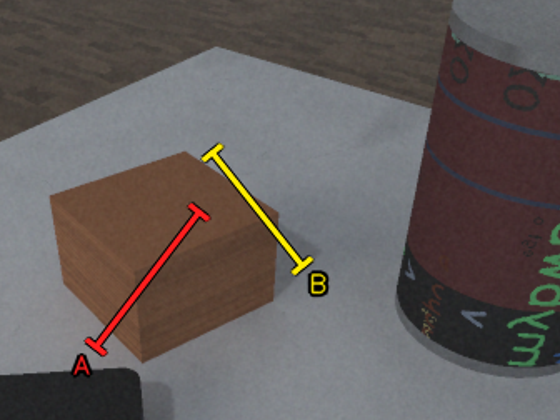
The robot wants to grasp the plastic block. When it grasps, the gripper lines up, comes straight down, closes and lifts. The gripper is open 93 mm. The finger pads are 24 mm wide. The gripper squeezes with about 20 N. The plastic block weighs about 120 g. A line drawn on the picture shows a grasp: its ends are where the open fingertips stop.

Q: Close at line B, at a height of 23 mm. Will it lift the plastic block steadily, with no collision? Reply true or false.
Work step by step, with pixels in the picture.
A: Open fingertips: [212, 152] and [302, 265]
Way in: clear.
The fingers overlap it by 17 mm from their tips.
They meet a corner or a slope.
That's too steep for friction to hold.
Answer: false
